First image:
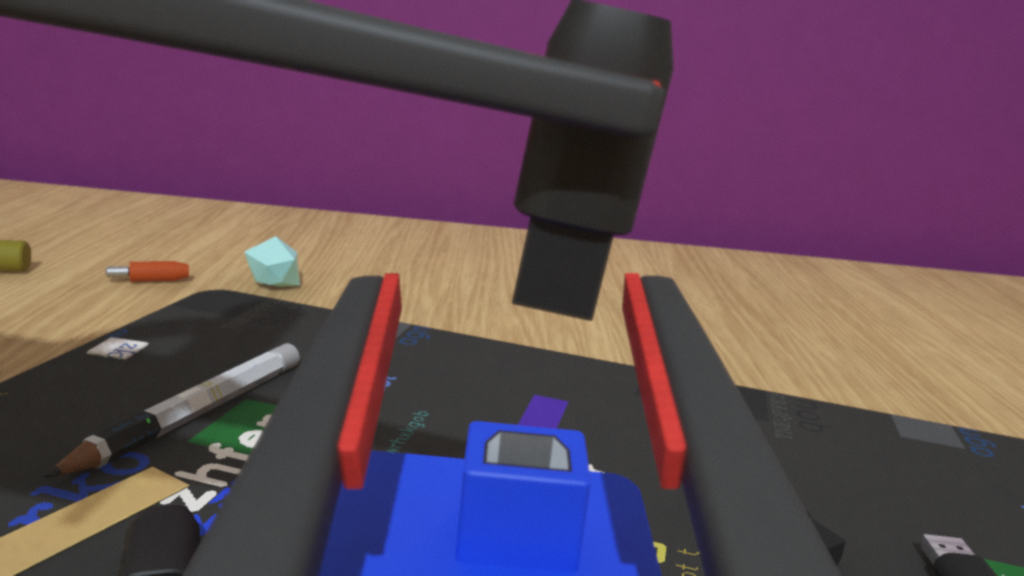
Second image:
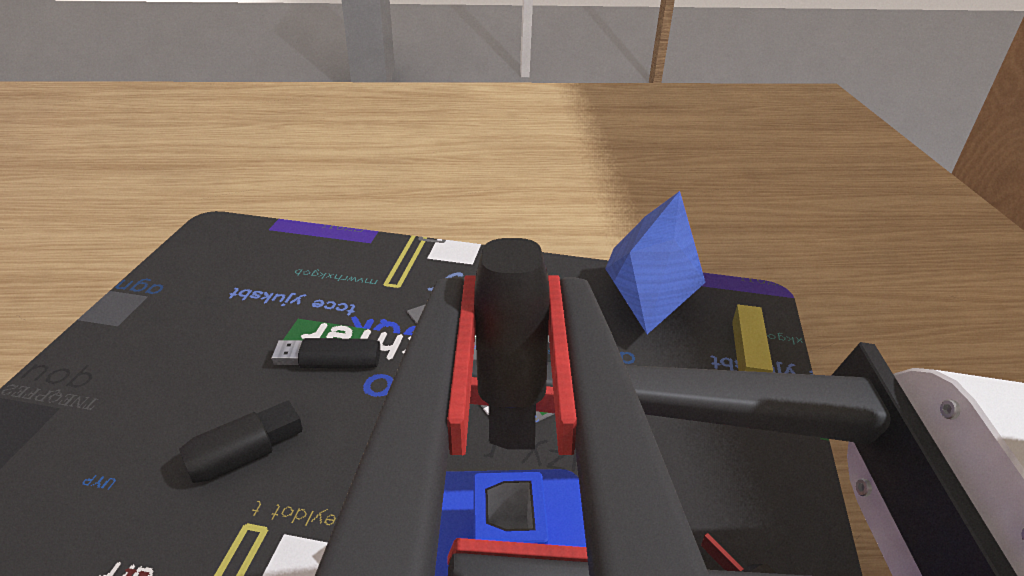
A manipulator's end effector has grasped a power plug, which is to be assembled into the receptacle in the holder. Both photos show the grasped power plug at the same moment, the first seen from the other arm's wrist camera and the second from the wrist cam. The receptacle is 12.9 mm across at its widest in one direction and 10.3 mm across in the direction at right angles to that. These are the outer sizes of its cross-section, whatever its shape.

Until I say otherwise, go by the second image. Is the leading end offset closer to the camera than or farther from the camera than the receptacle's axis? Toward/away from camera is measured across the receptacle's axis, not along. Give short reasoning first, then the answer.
The second image: leading end at (511, 430), receptacle at (509, 505)
The first image: leading end at (552, 303), receptacle at (527, 449)
Let g be the gap along the axis, d the offset away from the second image's camera, and s the offset to the right in the second image
s ≈ -0.2 mm
In the second image it looks 15.6 mm out along the axis: 0.58 g + 0.81 d = 15.6
In the first image it looks 22.3 mm out along the axis: 0.88 g - 0.01 d - 0.48 s = 22.3
Solving: g = 25.2 mm, d = 1.2 mm
Answer: Farther

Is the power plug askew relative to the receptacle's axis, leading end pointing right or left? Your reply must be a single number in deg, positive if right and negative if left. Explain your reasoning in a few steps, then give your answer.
Leading end at (511, 430)
30 mm back along its center line: (511, 315)
If it were straight, that would be at (516, 324)
The difference has a component of 4.7 px left
At about 5.15 px/mm, that's 4.7 / 5.15 = 0.9 mm
Its top leans asin(0.9 / 30) = 2° that way, so its leading end points right
Answer: 2

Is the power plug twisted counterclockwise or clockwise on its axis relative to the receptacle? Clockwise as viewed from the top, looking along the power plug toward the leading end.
Clockwise

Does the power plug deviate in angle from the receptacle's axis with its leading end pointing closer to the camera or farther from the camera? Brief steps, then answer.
Leading end at (511, 430)
30 mm back along its center line: (511, 315)
If it were straight, that would be at (516, 324)
The difference has a component of 10.2 px farther from the camera
At about 3.27 px/mm, that's 10.2 / 3.27 = 3.1 mm
Its top leans asin(3.1 / 30) = 6° that way, so its leading end points closer to the camera
Answer: Closer
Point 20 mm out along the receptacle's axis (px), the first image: (540, 335)
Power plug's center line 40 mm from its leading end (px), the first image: (614, 36)
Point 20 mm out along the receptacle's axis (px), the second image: (511, 450)
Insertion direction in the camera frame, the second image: [-0.03, 0.80, 0.60]
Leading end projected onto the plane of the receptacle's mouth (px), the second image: (509, 501)
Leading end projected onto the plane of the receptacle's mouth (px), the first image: (534, 450)

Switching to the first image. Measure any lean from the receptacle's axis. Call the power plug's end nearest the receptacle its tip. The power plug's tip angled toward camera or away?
toward

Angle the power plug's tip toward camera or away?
away
